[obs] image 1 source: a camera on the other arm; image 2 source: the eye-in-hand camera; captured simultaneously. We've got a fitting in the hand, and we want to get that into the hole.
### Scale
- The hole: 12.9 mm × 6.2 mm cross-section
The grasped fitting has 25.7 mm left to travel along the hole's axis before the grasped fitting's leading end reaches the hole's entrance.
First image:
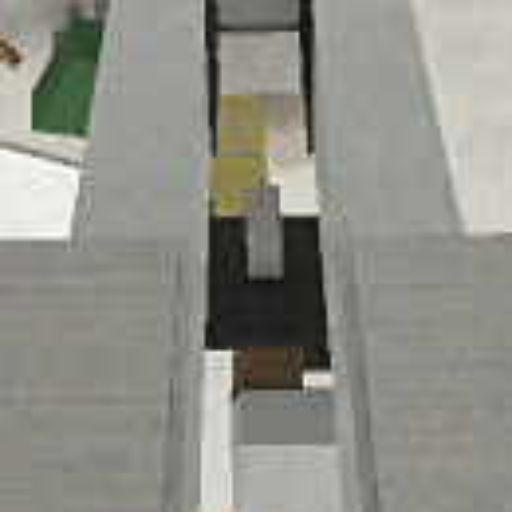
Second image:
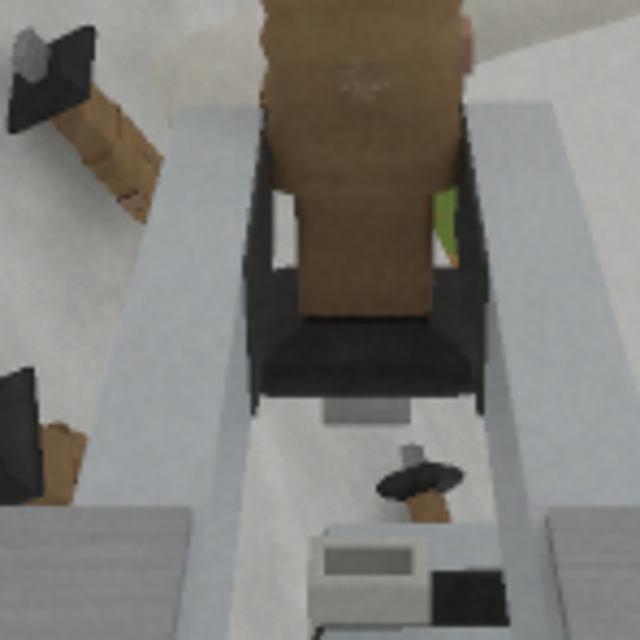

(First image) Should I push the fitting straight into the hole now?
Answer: Yes. It's lined up and straight, so slide it straight in.
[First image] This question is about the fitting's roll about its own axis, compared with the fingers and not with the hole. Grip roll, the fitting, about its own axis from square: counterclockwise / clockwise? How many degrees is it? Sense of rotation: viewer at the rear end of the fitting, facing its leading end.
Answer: 0°
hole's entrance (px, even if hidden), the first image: [259, 60]
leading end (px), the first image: [263, 208]
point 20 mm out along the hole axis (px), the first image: [262, 176]
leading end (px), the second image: [366, 414]
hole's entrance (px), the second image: [368, 560]
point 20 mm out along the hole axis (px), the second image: [367, 448]
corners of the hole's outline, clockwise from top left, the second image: [323, 546], [412, 546], [413, 576], [322, 575]
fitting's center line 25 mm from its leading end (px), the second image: [365, 253]
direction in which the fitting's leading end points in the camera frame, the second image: [0.04, 0.88, 0.47]
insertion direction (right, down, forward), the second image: [0.04, 0.88, 0.47]
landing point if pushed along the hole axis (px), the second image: [368, 560]
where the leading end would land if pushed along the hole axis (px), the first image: [259, 60]
